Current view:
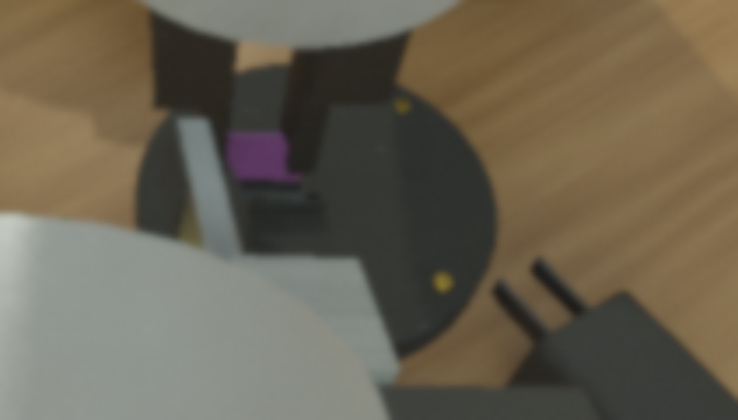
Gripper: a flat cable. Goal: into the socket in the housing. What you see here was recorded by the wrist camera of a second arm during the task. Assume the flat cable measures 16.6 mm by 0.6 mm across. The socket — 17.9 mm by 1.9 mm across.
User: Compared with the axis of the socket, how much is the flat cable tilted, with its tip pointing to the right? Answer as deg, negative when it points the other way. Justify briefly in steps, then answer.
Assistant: Tip at x=275, y=198
20 mm back along its center line: x=259, y=157
If it were straight, that would be at x=284, y=152
The difference has a component of 23.6 px to the left
At about 3.97 px/mm, that's 23.6 / 3.97 = 5.9 mm
Its upper end leans asin(5.9 / 20) = 17° that way, so its tip points to the right
Answer: 17
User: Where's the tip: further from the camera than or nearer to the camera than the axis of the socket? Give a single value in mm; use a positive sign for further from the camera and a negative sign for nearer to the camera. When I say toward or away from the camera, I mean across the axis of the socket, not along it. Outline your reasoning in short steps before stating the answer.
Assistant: Tip at x=275, y=198, socket at x=286, y=197
Gap along the axis ≈ 2.6 mm
Pushed straight in, it lands at x=274, y=203
Its miss has a component of 8.6 px nearer to the camera
Scale that way ≈ 2.96 px/mm
Offset = 8.6 / 2.96 = 2.9 mm
Answer: -2.9
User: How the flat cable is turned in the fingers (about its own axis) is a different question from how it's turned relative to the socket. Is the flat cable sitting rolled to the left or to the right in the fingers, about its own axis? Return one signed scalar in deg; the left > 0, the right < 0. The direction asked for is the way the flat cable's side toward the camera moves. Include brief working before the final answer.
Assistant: Across its tip, its midline runs from x=246, y=196 to x=305, y=199
Square in the fingers, that would run from x=245, y=203 to x=305, y=191
So it's rolled about 16° to the left
Answer: 16
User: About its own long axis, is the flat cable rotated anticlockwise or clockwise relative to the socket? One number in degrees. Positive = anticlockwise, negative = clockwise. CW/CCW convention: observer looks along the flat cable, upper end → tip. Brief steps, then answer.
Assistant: Across its tip, its midline runs from x=246, y=196 to x=305, y=199
Matched to the socket, that would run from x=245, y=204 to x=305, y=191
So it's rolled about 16° clockwise
Answer: -16
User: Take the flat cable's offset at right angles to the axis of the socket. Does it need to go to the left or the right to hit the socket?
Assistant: right
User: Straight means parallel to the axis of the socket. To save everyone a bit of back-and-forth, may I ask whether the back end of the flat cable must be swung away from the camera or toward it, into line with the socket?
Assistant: Away
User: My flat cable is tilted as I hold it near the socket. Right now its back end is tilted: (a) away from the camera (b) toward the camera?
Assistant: b
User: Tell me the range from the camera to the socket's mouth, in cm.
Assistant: 27.2 cm
